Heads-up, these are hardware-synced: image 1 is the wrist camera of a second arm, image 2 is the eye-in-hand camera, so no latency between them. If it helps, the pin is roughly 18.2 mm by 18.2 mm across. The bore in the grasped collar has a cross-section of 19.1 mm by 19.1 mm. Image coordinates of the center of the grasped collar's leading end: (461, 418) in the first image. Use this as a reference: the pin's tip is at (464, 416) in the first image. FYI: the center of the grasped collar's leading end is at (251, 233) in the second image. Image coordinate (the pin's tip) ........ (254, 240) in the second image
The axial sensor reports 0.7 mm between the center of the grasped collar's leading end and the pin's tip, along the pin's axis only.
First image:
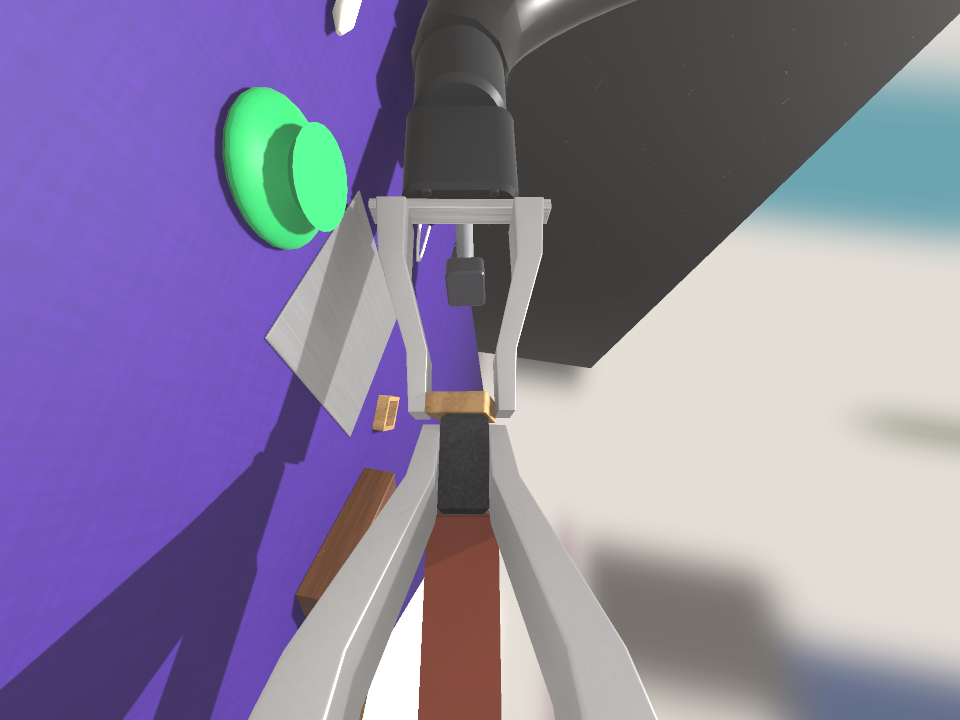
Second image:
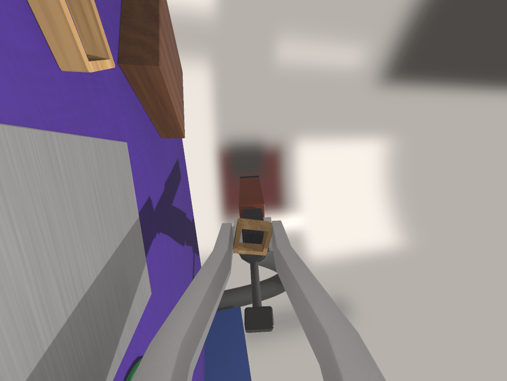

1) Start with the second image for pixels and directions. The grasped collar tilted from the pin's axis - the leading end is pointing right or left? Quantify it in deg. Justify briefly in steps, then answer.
Leading end at (251, 233)
10 mm back along its center line: (253, 242)
If it were straight, that would be at (252, 242)
The difference has a component of 0.5 px right
At about 1.4 px/mm, that's 0.5 / 1.4 = 0.4 mm
Its back end leans asin(0.4 / 10) = 2° that way, so its leading end points left
=> left, 2°

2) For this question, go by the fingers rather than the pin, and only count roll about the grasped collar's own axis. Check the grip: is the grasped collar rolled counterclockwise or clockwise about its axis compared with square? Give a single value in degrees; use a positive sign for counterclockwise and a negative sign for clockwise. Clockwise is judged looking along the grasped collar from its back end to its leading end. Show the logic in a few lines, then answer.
Across its leading end, its midline runs from (235, 231) to (268, 235)
Square in the fingers, that would run from (235, 234) to (268, 232)
So it's rolled about 13° clockwise
=> -13

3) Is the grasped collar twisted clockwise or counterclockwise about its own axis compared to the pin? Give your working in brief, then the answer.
Across its leading end, its midline runs from (235, 231) to (268, 235)
Matched to the pin, that would run from (235, 234) to (268, 232)
So it's rolled about 13° clockwise
=> clockwise

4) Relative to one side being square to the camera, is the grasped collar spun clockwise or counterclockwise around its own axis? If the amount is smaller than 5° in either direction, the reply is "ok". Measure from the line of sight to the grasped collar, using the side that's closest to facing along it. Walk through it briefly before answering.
Across its leading end, its midline runs from (235, 231) to (268, 235)
Square to the camera, that would run from (235, 235) to (268, 231)
So it's rolled about 16° clockwise
=> clockwise

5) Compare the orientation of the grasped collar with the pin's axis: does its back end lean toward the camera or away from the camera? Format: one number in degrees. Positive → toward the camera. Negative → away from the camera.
0

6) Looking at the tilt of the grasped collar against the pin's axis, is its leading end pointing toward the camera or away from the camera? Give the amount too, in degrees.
0°

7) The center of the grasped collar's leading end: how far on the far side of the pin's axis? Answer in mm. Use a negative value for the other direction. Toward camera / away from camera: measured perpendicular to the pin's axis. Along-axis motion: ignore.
-7.9

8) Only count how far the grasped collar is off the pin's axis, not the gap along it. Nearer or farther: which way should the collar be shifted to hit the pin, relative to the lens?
Farther

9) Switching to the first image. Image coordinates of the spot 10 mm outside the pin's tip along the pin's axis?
(465, 392)

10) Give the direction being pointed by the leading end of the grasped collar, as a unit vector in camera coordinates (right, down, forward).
[-0.04, 0.94, -0.33]

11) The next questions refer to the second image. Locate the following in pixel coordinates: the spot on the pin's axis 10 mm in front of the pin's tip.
(254, 249)

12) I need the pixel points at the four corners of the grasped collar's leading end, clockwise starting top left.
(237, 217), (271, 221), (264, 247), (233, 245)

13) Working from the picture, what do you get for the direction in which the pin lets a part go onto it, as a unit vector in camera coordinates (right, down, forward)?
[-0.05, -0.43, 0.90]

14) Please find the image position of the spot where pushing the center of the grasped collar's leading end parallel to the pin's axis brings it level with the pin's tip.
(251, 232)

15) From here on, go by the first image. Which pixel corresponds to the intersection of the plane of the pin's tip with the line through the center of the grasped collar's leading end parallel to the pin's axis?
(461, 419)
